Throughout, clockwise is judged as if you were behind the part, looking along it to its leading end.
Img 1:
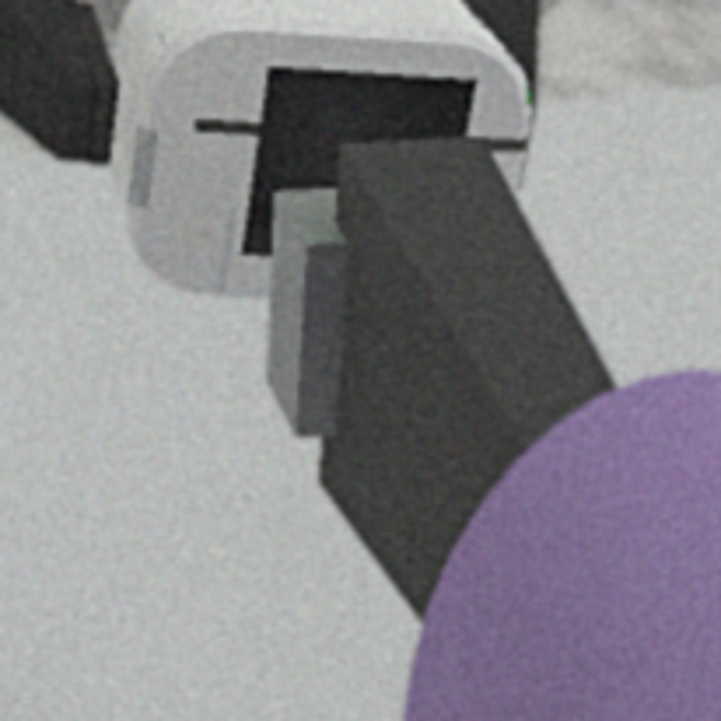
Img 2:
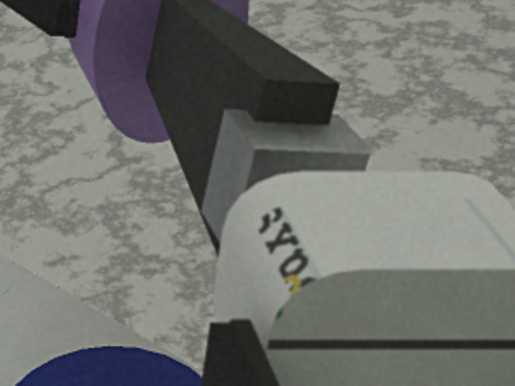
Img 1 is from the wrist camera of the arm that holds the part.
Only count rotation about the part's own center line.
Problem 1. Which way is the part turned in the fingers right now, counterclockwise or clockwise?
Counterclockwise

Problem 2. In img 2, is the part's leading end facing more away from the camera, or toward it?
Toward

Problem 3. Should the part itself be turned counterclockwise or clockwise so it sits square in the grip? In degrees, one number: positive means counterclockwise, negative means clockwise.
-2
